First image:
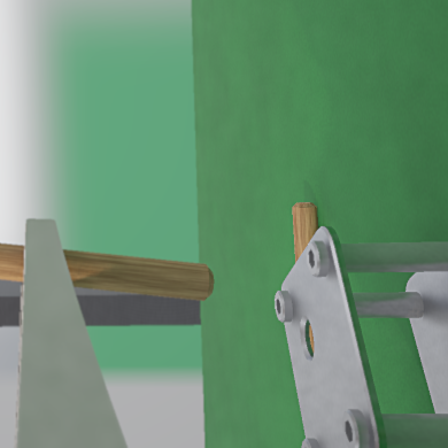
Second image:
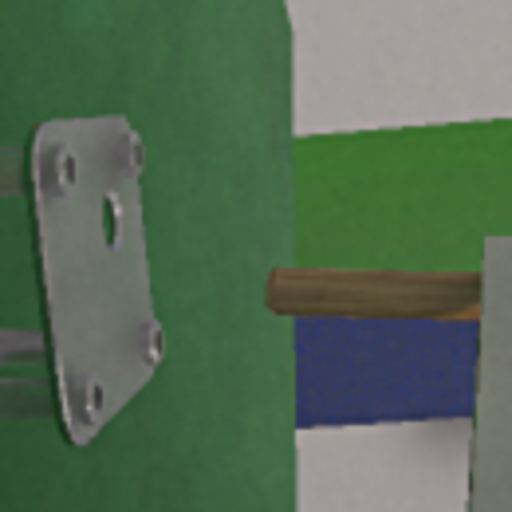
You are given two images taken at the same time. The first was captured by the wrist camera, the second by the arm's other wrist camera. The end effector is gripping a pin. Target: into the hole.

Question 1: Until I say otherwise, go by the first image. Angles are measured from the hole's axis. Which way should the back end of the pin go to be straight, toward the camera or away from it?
Away from the camera, by 5°.

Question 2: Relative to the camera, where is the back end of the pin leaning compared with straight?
Toward the camera

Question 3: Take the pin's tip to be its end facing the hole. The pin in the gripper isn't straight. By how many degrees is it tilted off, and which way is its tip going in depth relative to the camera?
5°, tip away from the camera

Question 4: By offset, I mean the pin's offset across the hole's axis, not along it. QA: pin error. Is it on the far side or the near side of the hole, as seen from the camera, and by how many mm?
Near side, 8.9 mm

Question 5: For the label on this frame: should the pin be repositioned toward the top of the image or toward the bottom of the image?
Bottom

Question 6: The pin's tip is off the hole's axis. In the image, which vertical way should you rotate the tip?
Up

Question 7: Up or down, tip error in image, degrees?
Down 6°

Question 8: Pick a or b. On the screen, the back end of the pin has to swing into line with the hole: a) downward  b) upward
a
